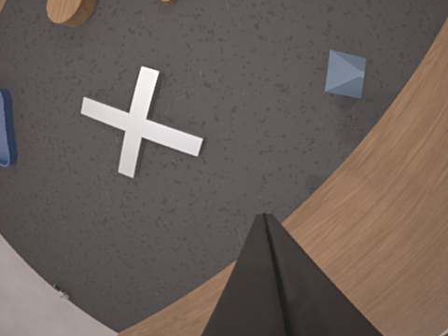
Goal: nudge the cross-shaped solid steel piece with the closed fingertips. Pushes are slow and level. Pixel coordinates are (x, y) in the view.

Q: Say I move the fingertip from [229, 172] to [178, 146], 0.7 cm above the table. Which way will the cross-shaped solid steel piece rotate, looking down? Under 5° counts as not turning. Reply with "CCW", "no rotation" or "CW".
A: no rotation
